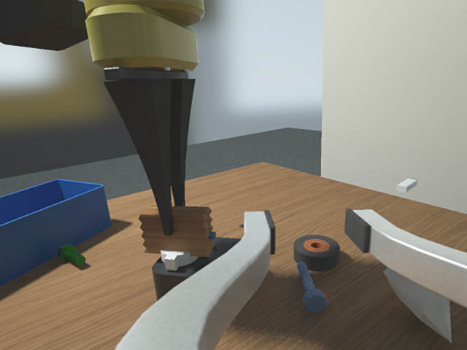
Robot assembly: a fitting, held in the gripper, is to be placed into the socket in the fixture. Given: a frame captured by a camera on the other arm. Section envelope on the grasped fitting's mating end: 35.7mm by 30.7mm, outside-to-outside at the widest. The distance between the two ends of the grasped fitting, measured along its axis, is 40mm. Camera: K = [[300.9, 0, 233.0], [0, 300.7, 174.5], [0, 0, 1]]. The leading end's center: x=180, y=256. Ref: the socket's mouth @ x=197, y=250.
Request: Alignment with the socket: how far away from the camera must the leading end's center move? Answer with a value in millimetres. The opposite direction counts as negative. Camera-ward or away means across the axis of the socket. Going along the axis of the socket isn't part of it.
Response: +6.3
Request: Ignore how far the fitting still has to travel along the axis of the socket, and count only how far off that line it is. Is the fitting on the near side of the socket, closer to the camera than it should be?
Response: Yes
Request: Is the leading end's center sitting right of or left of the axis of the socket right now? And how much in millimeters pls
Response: left, 13.7 mm
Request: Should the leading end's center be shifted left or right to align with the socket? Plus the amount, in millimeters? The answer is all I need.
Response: right, 13.7 mm
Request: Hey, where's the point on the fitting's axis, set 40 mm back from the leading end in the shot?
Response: x=175, y=210
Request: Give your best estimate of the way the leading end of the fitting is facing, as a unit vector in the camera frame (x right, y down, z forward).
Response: [0.06, 0.96, 0.29]
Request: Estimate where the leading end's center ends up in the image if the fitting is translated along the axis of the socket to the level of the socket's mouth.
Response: x=181, y=257
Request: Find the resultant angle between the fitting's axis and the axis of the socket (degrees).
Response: 0.0°
